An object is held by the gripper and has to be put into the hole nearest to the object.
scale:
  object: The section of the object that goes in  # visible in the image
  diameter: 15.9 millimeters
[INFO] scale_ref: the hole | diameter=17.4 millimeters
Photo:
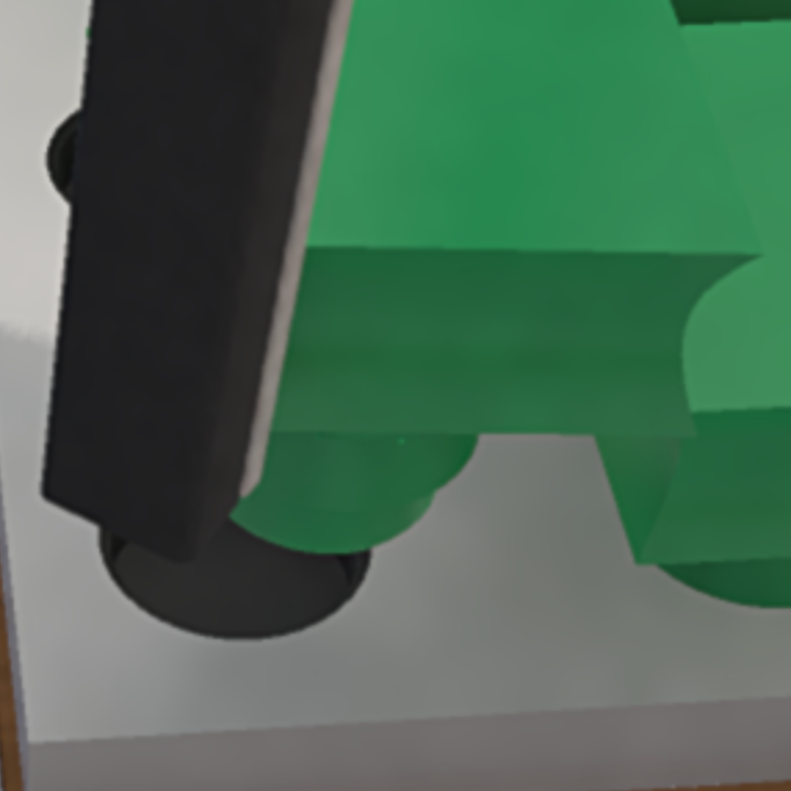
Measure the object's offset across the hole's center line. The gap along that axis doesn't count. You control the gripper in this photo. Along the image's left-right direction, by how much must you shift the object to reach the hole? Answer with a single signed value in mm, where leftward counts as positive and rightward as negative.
+4.8 mm
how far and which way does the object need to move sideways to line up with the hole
4.8 mm left
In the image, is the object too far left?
No
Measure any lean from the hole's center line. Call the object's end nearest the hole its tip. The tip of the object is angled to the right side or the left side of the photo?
It is angled to the left side.
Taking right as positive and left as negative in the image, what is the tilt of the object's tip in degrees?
-4°
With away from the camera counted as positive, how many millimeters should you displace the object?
3.9 mm
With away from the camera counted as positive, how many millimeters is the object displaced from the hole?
-3.9 mm
